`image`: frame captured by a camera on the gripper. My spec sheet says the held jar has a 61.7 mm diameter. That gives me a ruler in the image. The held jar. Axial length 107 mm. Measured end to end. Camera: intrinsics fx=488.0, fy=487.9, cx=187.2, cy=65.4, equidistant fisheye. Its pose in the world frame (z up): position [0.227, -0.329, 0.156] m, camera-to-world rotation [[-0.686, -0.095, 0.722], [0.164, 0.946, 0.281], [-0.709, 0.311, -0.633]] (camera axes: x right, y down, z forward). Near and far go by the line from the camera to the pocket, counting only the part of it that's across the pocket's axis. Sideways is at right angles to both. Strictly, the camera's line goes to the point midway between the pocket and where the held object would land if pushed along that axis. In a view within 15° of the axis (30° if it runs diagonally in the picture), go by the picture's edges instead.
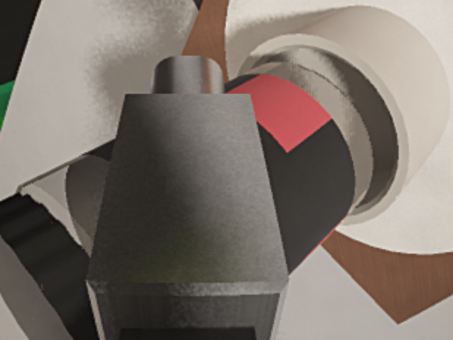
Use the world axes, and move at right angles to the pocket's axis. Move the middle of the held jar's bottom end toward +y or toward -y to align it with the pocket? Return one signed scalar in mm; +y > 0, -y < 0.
2.4
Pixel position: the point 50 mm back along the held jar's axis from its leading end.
(201, 213)
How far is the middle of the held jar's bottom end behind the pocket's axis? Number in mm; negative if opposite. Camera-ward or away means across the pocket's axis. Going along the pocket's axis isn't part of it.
-2.3
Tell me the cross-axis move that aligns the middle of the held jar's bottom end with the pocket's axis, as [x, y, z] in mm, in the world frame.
[0.9, 2.4, 0.0]
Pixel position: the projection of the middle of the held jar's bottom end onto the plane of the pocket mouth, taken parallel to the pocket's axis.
(313, 130)
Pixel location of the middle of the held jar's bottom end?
(298, 142)
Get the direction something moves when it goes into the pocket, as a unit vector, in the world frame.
[0.00, 0.00, -1.00]
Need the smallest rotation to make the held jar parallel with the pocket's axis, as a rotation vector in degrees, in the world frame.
[0, 0, 0]
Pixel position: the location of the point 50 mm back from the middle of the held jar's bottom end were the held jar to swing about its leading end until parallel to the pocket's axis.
(201, 213)
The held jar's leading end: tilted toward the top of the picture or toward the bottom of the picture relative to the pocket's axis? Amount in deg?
0.0°
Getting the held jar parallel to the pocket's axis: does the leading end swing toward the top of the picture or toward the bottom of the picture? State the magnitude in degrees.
0.0°
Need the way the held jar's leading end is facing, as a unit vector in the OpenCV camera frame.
[0.71, -0.31, 0.63]
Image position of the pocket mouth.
(312, 136)
